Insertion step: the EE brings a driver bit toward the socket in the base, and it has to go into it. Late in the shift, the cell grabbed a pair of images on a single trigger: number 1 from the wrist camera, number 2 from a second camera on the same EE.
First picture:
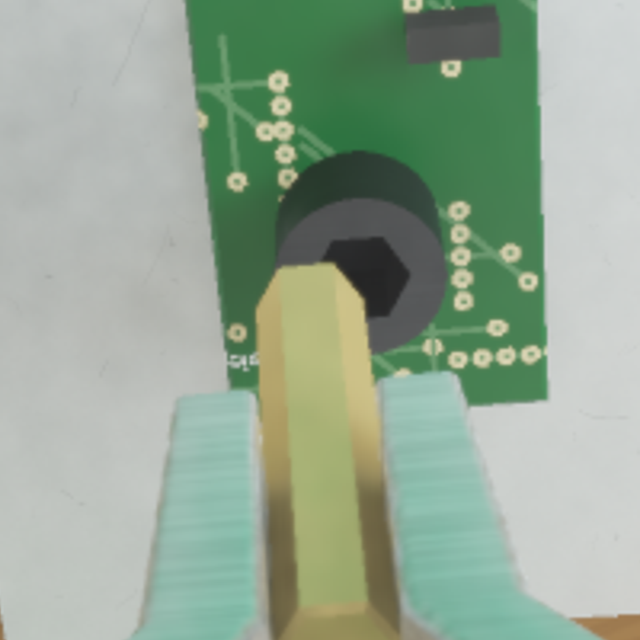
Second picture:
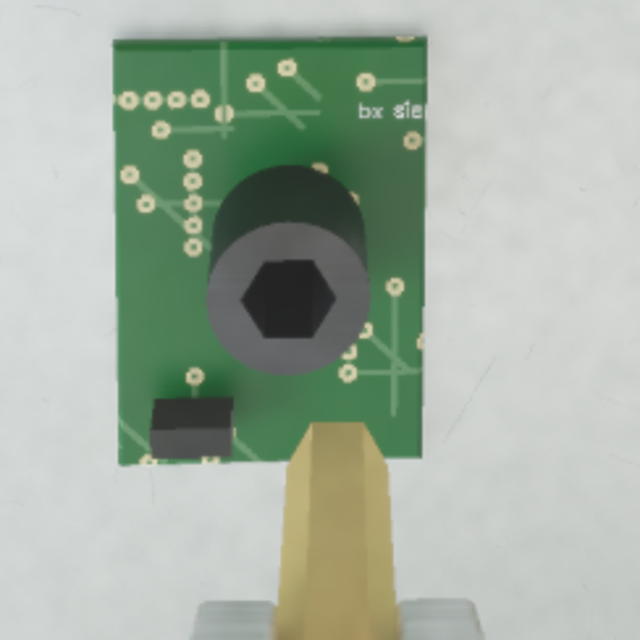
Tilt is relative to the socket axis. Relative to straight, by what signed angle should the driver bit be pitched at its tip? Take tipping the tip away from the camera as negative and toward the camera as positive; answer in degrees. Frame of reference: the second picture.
+8°
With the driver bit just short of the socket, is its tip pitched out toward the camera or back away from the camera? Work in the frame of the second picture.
Back away from the camera
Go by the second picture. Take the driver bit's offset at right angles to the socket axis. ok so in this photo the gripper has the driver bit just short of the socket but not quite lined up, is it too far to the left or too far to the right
too far to the right
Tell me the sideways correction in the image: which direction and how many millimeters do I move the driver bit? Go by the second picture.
Left, 4 mm
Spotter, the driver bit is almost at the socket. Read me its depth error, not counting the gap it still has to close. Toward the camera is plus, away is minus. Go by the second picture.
-6 mm
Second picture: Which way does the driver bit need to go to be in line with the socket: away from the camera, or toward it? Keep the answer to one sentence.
It needs to go toward the camera.
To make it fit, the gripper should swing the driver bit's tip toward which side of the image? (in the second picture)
Left
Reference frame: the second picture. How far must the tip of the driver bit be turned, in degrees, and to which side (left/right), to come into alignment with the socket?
2 degrees, left
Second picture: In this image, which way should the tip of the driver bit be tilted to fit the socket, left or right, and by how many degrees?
Left, 2 degrees
